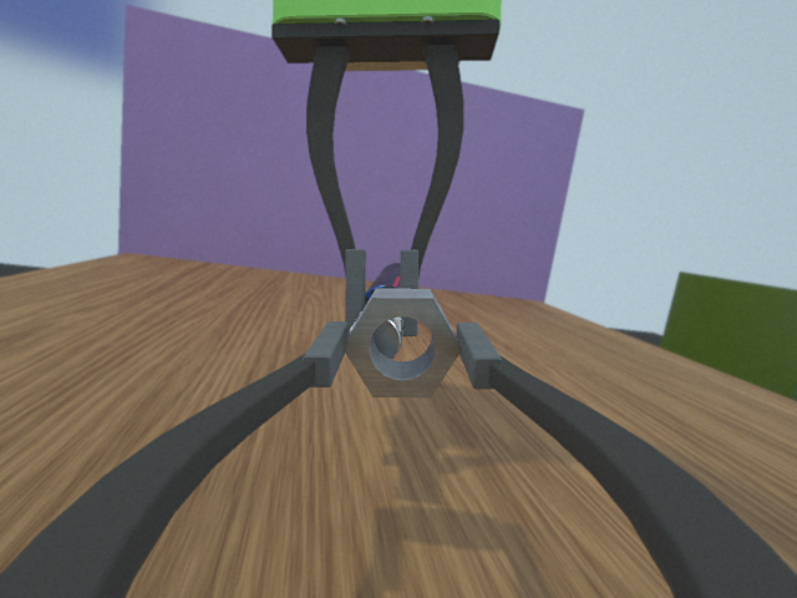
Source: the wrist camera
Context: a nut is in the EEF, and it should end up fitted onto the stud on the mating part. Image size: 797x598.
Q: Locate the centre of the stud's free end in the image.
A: (374, 340)

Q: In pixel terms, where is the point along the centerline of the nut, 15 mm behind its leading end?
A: (402, 347)

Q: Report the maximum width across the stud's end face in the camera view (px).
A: 50 px

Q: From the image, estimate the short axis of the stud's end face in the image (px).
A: 48 px

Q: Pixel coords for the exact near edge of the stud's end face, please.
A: (381, 317)

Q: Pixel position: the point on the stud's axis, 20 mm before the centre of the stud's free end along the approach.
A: (366, 359)

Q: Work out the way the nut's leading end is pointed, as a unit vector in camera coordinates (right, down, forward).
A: [0.01, -0.20, 0.98]

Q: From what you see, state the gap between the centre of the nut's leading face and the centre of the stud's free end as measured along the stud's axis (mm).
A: 3.9 mm

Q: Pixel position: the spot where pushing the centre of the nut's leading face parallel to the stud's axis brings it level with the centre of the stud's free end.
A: (403, 330)

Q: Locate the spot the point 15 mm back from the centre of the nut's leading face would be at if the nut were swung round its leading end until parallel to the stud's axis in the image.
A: (400, 346)

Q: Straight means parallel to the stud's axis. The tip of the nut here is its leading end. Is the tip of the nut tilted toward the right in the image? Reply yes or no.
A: no

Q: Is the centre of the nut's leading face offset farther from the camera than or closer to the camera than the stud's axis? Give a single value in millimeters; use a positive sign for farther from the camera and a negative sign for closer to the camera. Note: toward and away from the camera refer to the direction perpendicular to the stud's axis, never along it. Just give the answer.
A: -6.7

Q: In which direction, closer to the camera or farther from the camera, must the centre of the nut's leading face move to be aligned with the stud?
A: Farther

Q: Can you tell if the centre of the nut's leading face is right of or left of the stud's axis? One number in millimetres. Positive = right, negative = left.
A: 8.9
